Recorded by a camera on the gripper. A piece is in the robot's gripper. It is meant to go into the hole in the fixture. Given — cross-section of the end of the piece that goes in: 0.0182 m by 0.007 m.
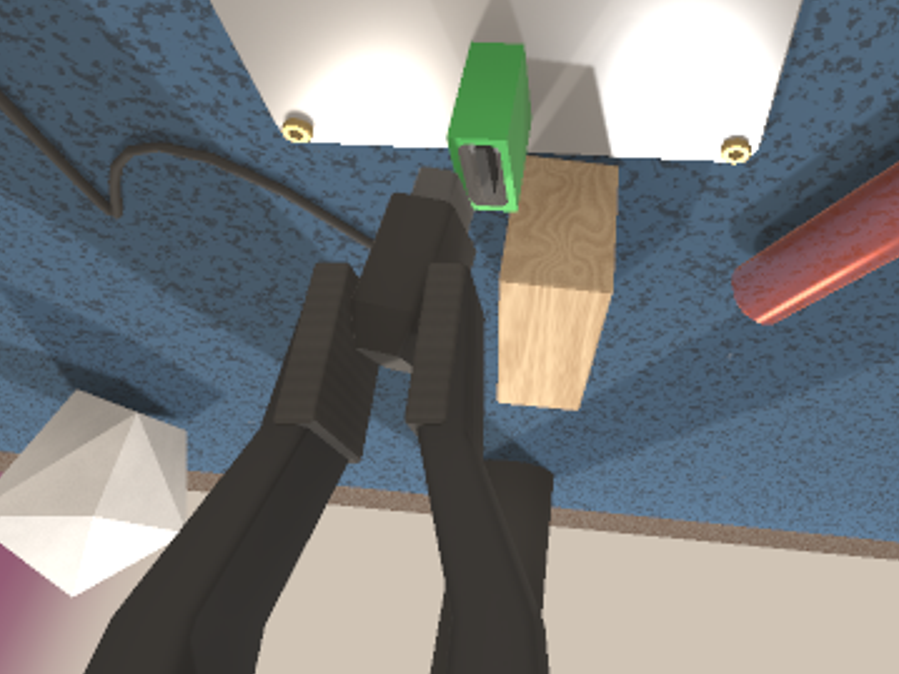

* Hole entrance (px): [483, 177]
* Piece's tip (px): [449, 189]
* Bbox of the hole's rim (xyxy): [457, 144, 508, 206]
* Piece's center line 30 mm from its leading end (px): [393, 355]
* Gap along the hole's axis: 3.1 mm
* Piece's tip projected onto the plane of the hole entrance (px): [452, 176]
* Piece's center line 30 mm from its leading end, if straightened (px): [411, 347]
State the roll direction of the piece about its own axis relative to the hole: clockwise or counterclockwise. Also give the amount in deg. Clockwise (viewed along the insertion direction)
0.0°
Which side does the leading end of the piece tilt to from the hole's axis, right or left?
Right
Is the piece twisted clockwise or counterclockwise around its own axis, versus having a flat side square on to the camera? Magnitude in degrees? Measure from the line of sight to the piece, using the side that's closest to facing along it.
Counterclockwise, 19.1°
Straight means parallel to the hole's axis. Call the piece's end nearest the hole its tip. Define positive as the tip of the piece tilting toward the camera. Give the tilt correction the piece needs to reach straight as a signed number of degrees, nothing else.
-13.2
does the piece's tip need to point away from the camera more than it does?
yes
